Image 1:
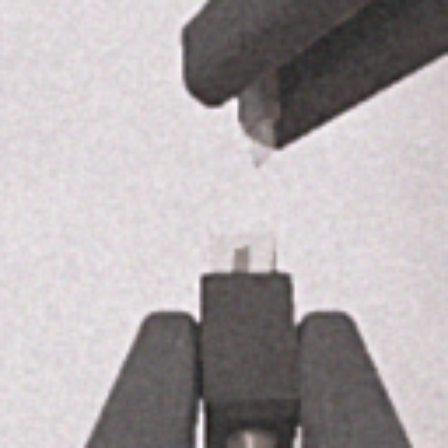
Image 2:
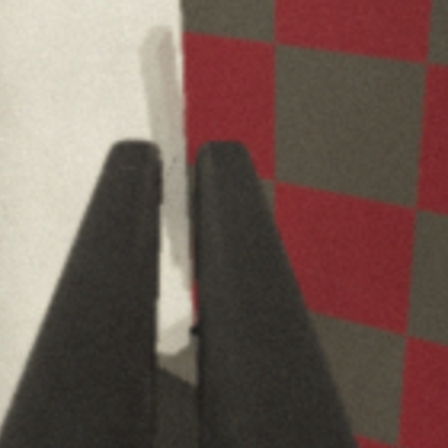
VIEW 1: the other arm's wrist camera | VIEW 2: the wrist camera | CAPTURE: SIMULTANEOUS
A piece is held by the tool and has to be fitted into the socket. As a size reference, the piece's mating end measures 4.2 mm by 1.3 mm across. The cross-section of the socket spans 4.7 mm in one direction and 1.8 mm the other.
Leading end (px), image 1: (261, 159)
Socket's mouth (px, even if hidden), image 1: (241, 257)
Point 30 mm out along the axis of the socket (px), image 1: (230, 70)
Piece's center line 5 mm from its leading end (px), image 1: (260, 123)
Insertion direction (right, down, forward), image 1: [0.05, 0.87, -0.50]
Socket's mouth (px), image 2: (201, 325)
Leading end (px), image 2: (190, 281)
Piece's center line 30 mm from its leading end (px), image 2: (160, 71)
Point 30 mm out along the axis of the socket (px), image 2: (198, 123)
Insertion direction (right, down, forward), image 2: [0.03, 0.89, 0.46]
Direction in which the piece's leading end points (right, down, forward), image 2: [0.13, 0.82, 0.56]
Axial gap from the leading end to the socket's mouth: 11 mm
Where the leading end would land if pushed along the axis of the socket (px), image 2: (192, 350)
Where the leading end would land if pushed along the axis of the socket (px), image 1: (267, 231)
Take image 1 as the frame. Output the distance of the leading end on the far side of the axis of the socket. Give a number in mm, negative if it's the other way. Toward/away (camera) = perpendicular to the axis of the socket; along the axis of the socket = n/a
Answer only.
-5
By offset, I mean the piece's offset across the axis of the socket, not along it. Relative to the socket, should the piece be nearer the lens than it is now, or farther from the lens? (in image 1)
Farther
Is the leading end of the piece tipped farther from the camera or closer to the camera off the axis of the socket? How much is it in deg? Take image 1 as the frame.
Farther, 9°
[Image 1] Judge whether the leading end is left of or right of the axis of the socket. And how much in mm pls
Right, 3 mm
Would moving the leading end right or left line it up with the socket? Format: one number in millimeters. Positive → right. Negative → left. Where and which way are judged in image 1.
-3
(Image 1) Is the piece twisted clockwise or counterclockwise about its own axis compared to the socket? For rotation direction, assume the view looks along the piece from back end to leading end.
Counterclockwise
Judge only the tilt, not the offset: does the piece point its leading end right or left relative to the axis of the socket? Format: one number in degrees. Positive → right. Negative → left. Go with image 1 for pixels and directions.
-1
